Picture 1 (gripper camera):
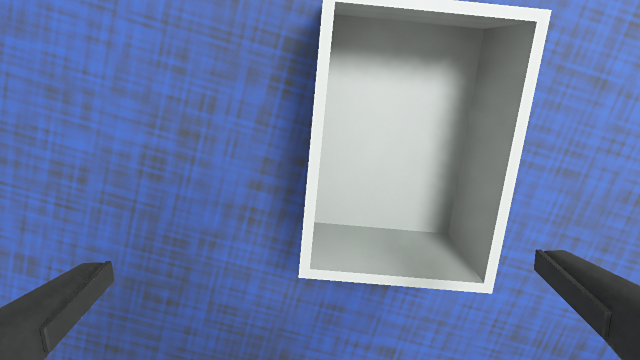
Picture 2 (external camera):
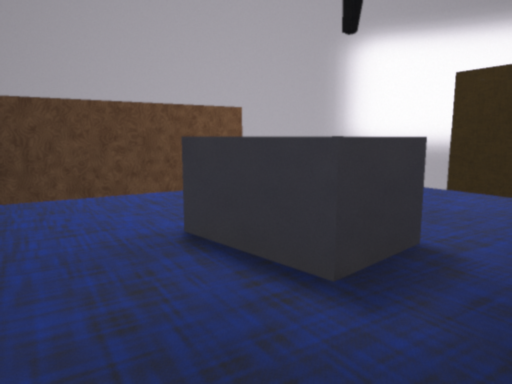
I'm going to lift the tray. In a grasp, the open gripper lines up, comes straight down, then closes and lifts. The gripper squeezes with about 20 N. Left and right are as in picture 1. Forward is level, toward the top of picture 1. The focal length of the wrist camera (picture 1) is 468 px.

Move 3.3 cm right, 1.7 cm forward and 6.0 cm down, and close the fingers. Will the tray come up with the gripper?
Yes.

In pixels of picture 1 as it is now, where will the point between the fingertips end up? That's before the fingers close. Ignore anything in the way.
(411, 151)
